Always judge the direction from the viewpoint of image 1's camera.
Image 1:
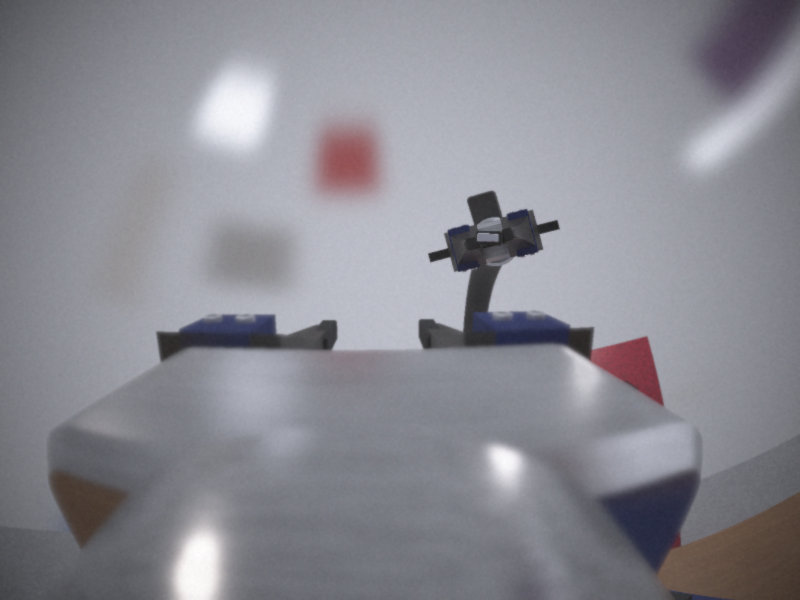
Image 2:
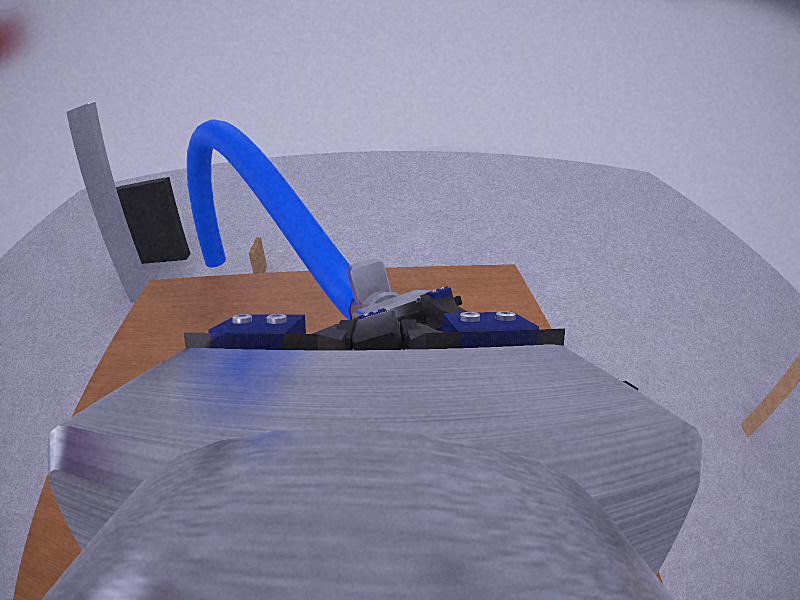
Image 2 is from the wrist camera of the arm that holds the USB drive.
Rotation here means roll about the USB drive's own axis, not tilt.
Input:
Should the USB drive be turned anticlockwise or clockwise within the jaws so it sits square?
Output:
Anticlockwise
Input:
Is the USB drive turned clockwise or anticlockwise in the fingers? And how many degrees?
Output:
15 degrees clockwise
